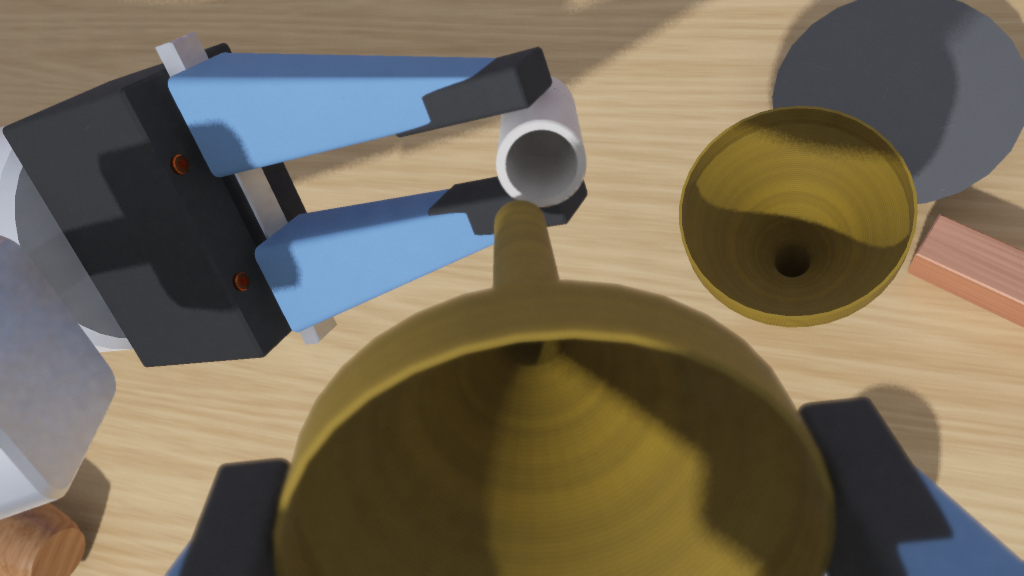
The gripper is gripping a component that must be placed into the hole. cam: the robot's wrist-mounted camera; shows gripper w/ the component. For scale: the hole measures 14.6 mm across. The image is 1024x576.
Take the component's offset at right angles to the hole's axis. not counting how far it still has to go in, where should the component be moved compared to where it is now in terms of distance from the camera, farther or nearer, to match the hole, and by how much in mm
nearer, 11.9 mm
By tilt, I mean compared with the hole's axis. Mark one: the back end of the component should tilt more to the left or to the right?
left
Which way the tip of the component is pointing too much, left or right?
It points too much to the left.
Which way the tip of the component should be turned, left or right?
It should be turned to the right.
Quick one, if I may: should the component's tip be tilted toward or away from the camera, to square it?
Away
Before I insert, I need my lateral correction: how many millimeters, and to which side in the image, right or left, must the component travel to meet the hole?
4.5 mm, right
